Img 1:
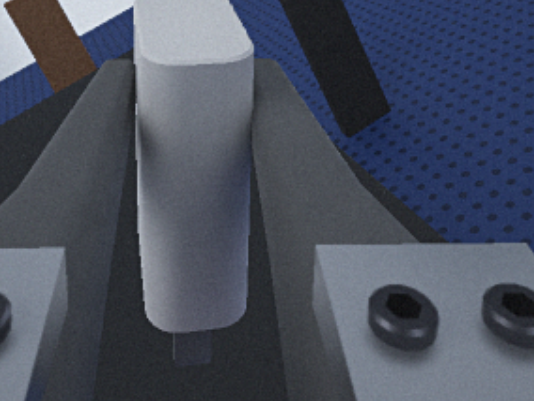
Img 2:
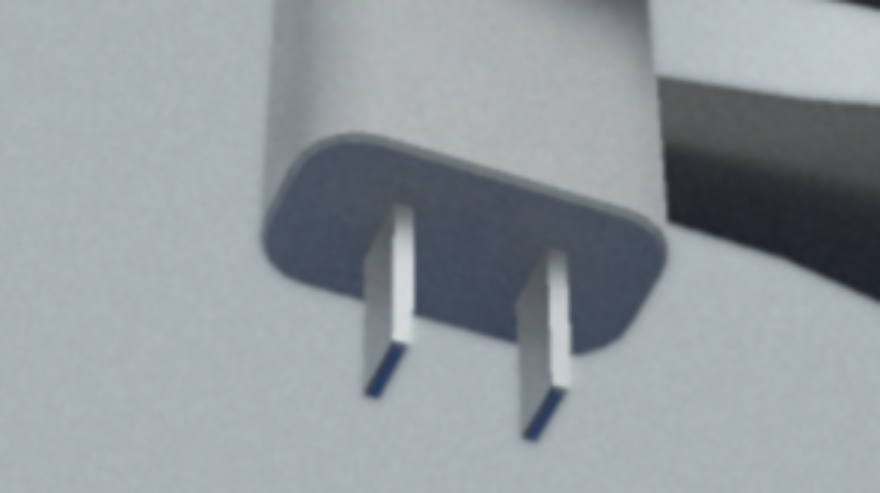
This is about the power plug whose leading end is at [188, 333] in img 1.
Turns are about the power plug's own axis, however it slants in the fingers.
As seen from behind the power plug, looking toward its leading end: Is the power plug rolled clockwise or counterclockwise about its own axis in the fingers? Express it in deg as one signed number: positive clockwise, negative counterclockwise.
-7
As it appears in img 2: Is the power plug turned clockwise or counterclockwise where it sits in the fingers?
clockwise
